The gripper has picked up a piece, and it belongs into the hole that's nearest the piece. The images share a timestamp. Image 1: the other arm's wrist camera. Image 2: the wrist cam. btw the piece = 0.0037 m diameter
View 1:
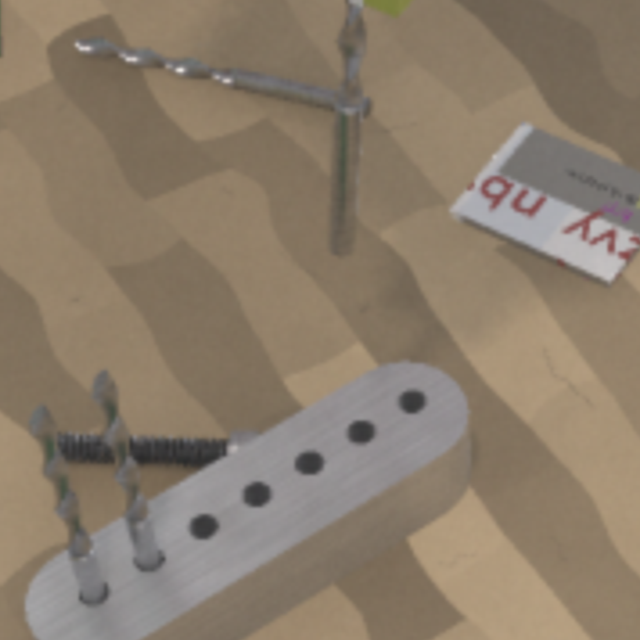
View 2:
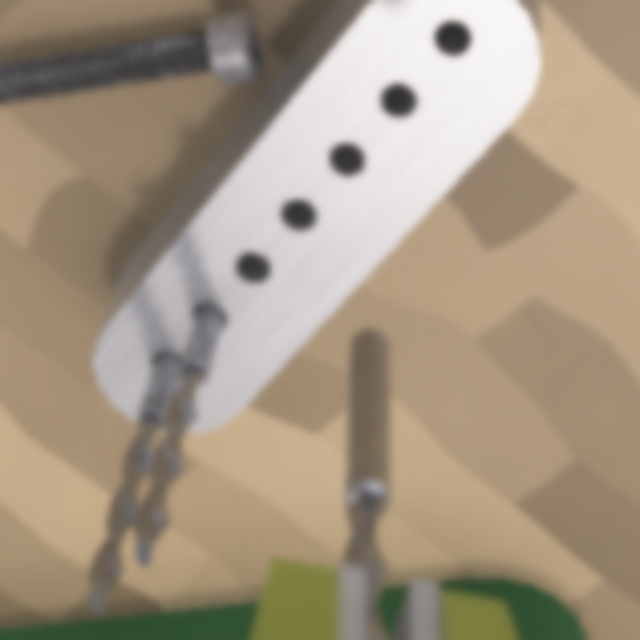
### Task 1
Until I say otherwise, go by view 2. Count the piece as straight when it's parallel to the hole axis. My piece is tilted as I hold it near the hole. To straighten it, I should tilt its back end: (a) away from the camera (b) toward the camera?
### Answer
a
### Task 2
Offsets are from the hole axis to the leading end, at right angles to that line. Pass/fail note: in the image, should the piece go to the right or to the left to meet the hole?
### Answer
To the left
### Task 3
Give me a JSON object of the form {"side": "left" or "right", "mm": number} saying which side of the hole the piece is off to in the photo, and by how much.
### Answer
{"side": "right", "mm": 1}
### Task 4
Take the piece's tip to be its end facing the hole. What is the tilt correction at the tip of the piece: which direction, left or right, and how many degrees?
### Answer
Right, 4°
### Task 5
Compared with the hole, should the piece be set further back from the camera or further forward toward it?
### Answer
Further forward
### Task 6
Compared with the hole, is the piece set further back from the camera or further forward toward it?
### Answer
Further back
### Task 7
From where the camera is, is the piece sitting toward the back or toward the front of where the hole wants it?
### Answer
back
